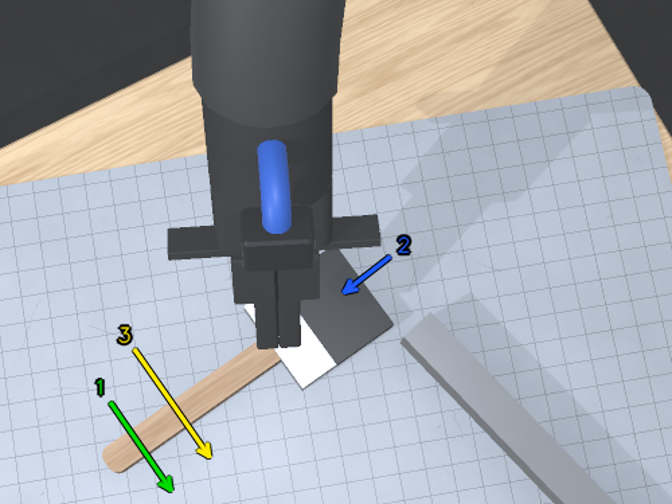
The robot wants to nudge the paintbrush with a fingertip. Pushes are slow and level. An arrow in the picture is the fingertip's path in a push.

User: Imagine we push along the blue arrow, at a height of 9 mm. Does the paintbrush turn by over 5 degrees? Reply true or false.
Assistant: false
